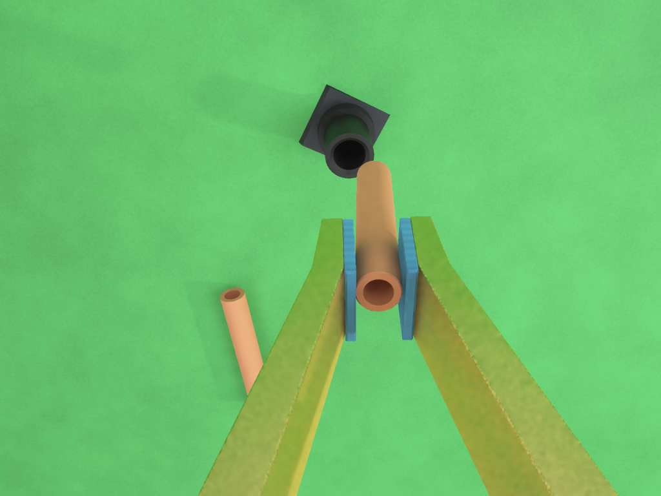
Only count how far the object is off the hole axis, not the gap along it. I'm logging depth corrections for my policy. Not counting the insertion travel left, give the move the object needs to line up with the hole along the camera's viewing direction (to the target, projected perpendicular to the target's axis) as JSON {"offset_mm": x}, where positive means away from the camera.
{"offset_mm": 1.7}
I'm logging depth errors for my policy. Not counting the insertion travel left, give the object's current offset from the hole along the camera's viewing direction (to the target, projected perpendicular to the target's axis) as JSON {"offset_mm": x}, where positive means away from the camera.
{"offset_mm": -1.7}
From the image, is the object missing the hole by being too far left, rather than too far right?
No
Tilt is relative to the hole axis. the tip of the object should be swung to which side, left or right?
left
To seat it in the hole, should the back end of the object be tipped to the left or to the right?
right
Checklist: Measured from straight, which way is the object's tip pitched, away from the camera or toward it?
The tip is pitched 4° away from the camera.
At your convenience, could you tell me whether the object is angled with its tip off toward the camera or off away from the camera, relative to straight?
Away
